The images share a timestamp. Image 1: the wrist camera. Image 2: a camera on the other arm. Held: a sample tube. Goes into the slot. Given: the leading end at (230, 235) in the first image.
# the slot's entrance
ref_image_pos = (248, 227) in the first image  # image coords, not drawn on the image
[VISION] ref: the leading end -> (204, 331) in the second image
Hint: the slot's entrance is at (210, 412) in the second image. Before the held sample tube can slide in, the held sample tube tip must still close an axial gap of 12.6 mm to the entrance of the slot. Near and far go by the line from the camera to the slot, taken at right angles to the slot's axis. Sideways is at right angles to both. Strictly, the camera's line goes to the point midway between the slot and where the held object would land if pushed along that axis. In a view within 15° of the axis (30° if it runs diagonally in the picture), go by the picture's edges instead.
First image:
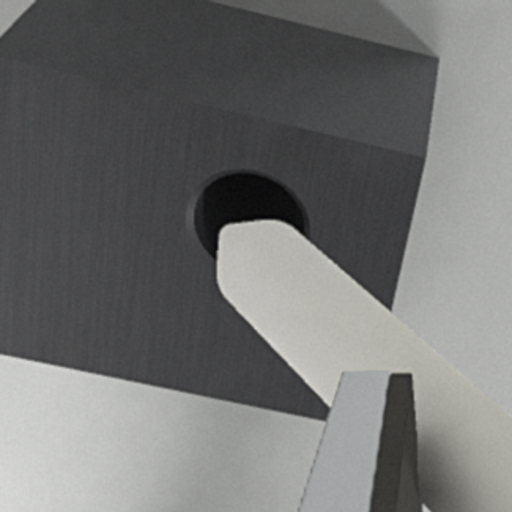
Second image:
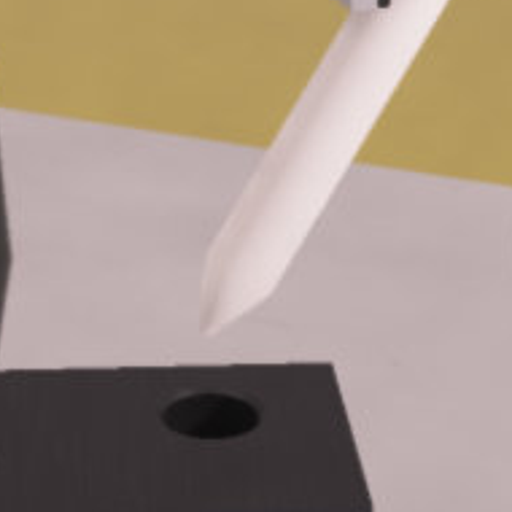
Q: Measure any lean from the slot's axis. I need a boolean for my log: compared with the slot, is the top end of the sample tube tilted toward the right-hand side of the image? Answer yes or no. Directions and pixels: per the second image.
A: yes
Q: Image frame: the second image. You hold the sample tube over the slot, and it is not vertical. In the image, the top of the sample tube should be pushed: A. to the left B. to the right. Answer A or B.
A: A
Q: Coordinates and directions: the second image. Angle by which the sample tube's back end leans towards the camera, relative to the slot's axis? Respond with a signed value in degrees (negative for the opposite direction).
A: -13
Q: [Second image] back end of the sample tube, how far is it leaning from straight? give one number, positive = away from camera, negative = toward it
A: +13°
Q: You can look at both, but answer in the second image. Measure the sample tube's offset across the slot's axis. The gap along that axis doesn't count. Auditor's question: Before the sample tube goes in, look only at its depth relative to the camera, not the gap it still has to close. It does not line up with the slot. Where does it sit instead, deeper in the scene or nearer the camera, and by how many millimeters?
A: Deeper in the scene, 5 mm
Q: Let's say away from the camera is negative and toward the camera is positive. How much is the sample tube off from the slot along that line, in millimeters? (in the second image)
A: -5 mm
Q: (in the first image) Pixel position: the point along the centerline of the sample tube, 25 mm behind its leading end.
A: (308, 309)
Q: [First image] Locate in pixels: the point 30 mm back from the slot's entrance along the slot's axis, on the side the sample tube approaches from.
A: (209, 331)
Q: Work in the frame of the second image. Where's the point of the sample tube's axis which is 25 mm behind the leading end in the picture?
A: (280, 203)
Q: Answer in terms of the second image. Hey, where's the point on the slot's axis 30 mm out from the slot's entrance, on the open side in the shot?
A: (213, 248)
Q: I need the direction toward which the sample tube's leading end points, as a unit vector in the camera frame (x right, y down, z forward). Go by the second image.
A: [-0.51, 0.85, 0.15]
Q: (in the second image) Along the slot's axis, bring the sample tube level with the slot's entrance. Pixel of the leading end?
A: (203, 398)
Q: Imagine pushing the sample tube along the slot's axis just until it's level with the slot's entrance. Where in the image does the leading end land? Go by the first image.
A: (246, 196)
